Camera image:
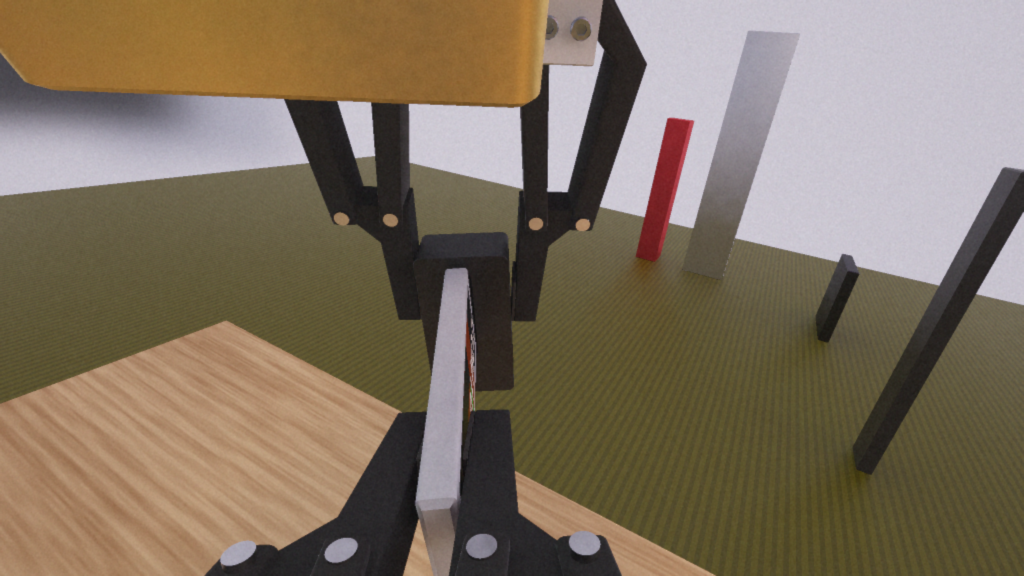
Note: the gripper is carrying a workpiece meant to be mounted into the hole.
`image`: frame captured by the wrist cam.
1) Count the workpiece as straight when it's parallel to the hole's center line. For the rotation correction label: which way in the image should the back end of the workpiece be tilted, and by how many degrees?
Left, 2.5°
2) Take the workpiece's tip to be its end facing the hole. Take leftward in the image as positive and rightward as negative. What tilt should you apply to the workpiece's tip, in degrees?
-2.5°
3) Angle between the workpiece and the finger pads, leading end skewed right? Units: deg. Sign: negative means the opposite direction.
-3.4
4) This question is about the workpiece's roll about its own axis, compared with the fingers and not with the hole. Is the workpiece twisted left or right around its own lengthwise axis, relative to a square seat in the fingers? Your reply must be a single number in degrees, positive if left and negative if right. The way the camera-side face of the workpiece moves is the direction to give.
0.7
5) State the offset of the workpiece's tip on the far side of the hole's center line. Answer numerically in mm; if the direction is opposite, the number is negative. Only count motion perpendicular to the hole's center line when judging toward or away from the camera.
-3.9
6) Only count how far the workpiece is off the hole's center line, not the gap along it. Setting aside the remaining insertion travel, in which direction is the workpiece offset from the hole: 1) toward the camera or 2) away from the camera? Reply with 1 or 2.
1
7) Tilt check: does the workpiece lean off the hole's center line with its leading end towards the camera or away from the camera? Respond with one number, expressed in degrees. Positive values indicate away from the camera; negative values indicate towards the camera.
0.5
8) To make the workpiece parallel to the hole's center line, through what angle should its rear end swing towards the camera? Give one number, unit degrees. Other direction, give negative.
-0.5
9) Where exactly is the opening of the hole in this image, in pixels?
[462, 317]
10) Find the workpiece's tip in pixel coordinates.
[461, 308]
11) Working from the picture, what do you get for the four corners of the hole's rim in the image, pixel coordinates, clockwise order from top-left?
[445, 275], [469, 274], [477, 354], [455, 355]
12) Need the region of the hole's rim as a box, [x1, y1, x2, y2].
[445, 274, 477, 355]
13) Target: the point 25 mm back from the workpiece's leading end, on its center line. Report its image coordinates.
[458, 353]
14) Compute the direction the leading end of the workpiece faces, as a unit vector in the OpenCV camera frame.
[-0.07, -0.52, 0.85]
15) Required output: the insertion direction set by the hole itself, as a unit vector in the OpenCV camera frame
[-0.03, -0.52, 0.85]
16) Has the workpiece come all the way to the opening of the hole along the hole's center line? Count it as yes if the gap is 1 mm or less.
Yes
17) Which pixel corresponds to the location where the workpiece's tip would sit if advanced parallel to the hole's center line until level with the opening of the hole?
[461, 308]
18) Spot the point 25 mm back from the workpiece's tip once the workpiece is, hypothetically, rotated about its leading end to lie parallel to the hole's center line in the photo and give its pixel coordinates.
[455, 353]
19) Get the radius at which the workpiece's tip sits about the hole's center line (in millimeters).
3.9
